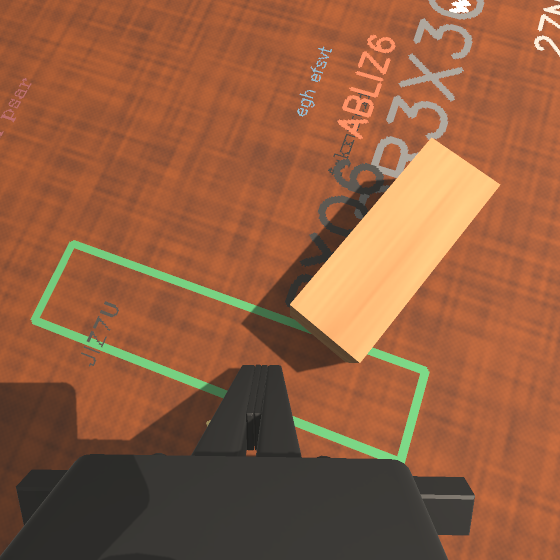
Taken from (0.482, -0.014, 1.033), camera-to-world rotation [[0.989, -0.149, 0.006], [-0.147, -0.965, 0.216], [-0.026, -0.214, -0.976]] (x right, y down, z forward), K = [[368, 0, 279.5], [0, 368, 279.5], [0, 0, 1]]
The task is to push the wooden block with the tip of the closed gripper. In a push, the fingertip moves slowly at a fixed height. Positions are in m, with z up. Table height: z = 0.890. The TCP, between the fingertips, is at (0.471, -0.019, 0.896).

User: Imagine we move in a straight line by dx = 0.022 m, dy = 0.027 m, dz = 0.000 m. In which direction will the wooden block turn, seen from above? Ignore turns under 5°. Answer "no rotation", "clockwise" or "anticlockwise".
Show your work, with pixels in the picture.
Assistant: The push goes from (261, 379) to (310, 296).
In the picture, it goes mostly up.
The center of mass is at (386, 255). Projected to the push's height, it's at (381, 261).
The push's line passes left of the center of mass.
Pushing up, left of the center of mass, turns it clockwise.
Answer: clockwise

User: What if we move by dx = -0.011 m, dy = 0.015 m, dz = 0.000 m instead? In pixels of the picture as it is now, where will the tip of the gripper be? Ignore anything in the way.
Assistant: (225, 342)
